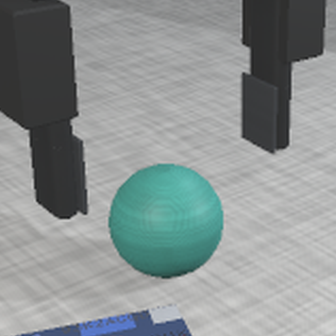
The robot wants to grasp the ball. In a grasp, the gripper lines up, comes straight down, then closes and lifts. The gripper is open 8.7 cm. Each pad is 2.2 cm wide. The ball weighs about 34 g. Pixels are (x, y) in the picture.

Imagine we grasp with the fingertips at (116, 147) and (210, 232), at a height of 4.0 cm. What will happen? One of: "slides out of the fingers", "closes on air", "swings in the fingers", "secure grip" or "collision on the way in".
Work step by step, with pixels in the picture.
Way in: clear.
The fingers overlap it by 0.8 cm from their tips.
They meet a corner or a slope.
That's too steep for friction to hold.
Answer: slides out of the fingers
